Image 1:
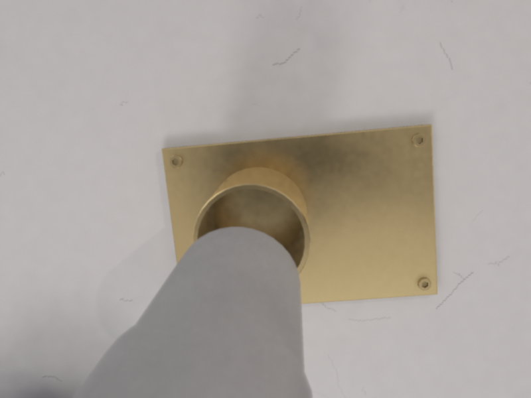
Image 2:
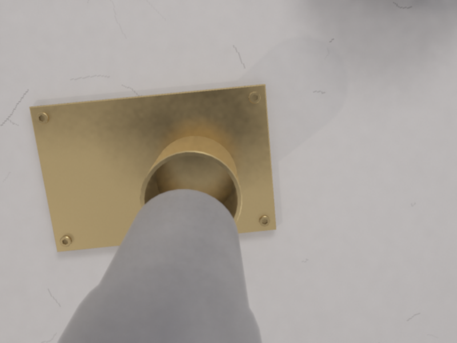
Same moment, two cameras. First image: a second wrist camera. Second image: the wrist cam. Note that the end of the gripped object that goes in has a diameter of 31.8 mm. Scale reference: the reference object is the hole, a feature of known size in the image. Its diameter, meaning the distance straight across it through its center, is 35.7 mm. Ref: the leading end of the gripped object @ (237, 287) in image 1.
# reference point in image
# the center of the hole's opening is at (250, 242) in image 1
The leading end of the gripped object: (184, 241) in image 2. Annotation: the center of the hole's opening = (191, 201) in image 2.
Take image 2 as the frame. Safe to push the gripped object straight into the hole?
Yes. It's lined up and straight, so slide it straight in.
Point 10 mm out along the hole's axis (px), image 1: (248, 250)
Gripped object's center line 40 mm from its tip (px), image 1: (213, 371)
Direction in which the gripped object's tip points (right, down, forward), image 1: [0.05, -0.19, 0.98]
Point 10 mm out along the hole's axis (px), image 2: (189, 209)
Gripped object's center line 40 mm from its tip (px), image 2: (171, 316)
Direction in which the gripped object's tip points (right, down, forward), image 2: [-0.04, -0.22, 0.98]
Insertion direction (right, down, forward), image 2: [-0.04, -0.22, 0.98]
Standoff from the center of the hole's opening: 41.2 mm
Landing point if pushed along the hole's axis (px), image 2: (191, 201)
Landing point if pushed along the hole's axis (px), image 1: (250, 242)
